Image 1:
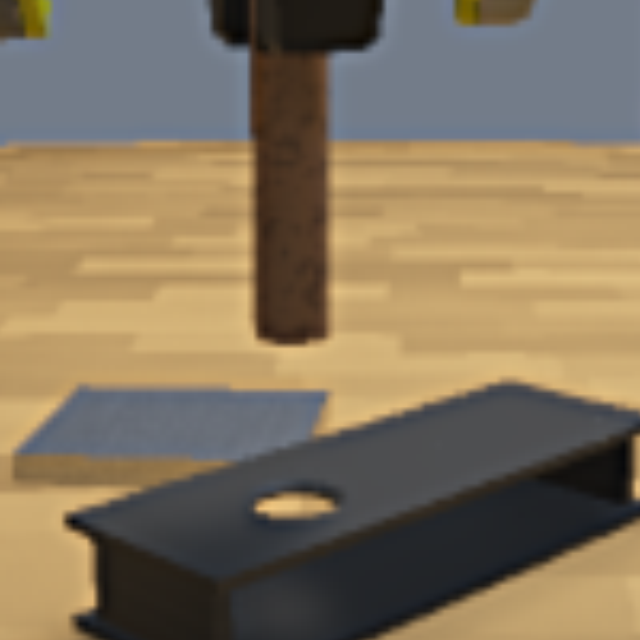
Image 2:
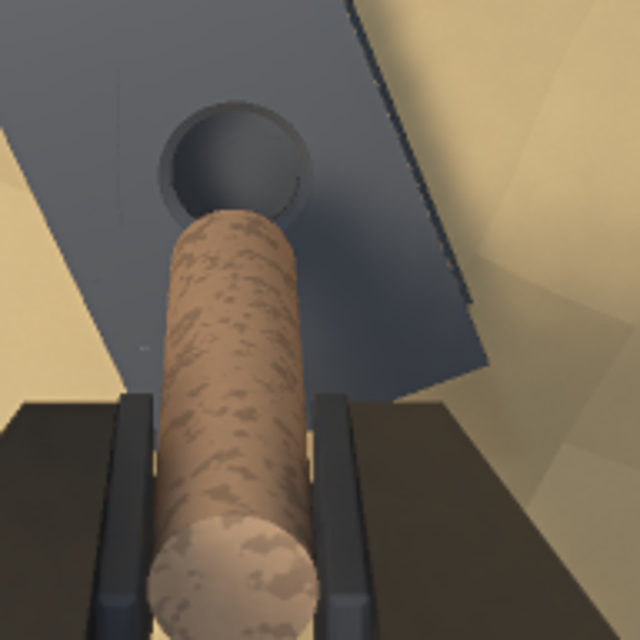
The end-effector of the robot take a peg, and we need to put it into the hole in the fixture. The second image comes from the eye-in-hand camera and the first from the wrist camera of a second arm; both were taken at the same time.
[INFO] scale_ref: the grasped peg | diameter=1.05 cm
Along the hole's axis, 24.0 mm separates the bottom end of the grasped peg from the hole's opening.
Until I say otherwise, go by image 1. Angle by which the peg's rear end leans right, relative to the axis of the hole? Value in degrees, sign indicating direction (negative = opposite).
0
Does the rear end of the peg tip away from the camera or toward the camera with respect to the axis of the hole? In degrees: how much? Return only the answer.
0°
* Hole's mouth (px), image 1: [294, 497]
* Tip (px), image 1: [292, 335]
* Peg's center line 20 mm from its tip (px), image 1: [290, 194]
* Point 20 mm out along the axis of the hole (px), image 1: [292, 364]
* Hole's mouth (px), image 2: [235, 175]
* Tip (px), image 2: [233, 268]
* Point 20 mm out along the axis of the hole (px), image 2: [236, 252]
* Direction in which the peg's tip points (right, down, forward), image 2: [0.00, -0.39, 0.92]
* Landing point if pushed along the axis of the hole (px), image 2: [232, 174]
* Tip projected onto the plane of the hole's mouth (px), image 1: [295, 497]
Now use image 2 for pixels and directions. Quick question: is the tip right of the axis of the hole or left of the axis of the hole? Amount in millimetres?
Left, 0.3 mm
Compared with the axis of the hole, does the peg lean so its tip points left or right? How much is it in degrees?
0°
